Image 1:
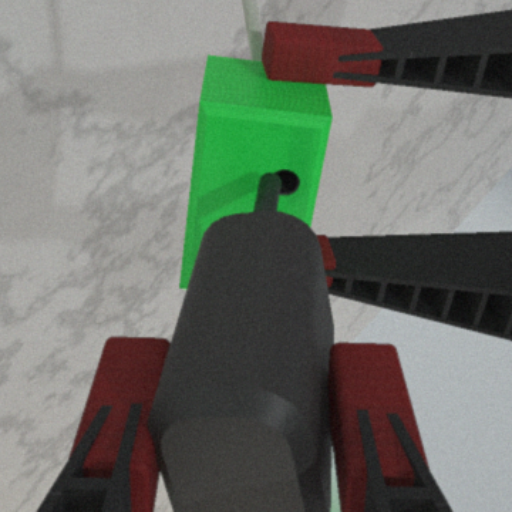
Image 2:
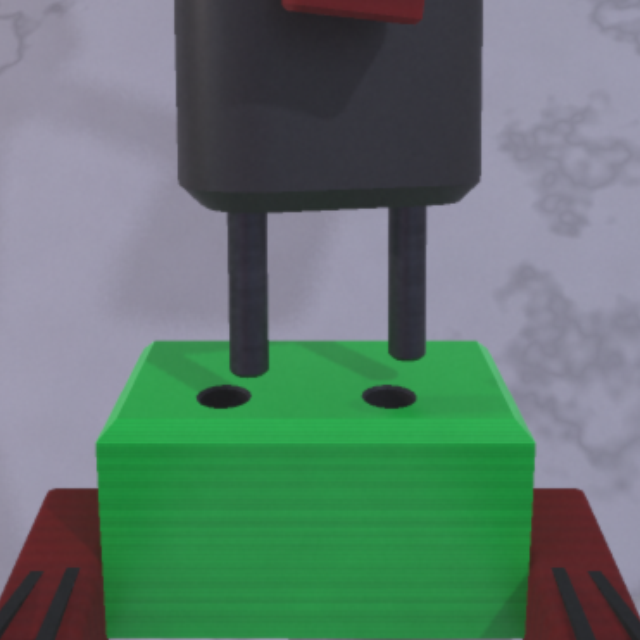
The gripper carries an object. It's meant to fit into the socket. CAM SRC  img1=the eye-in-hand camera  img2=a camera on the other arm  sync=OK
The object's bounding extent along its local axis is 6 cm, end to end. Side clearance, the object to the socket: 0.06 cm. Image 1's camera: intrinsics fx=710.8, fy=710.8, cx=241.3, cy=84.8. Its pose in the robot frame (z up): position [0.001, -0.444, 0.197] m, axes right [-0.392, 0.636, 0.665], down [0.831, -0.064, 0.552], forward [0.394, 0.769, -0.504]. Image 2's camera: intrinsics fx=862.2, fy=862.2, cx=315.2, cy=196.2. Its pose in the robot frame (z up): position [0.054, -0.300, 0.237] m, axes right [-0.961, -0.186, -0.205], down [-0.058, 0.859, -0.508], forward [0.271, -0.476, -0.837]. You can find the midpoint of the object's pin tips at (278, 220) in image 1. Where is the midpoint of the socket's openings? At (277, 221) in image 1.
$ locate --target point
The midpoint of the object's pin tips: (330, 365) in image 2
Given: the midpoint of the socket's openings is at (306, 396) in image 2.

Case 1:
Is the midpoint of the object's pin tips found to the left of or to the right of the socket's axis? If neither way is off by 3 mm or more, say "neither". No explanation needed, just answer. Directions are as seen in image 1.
neither

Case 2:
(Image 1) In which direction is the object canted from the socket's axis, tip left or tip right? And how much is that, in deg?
6.0° right

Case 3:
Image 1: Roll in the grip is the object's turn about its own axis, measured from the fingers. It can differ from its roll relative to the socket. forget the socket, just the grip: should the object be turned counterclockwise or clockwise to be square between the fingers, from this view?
clockwise

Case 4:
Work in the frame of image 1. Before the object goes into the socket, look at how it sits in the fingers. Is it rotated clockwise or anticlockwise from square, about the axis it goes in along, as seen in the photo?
It's rotated anticlockwise from square.

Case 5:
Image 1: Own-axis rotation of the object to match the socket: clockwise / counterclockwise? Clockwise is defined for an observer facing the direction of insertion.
Clockwise

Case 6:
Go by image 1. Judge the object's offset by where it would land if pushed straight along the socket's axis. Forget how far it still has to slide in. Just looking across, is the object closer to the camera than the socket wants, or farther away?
closer

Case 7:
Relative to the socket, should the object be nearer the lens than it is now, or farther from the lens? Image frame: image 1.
Farther

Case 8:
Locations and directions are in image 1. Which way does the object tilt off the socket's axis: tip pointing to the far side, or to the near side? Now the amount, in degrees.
0.7° to the far side

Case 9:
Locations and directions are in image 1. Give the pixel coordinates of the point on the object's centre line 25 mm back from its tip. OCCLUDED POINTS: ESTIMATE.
(266, 305)

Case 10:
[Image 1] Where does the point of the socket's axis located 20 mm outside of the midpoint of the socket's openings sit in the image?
(279, 285)

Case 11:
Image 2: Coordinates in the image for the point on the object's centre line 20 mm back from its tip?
(329, 191)

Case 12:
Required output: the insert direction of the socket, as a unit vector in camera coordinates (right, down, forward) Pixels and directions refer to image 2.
[0.00, 0.98, 0.21]

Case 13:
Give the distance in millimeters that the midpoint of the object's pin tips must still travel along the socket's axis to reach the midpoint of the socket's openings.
3.7 mm

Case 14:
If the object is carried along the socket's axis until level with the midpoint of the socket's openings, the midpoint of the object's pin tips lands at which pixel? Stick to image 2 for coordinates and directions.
(330, 395)

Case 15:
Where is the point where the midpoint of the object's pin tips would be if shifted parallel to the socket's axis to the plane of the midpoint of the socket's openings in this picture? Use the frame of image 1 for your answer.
(278, 210)
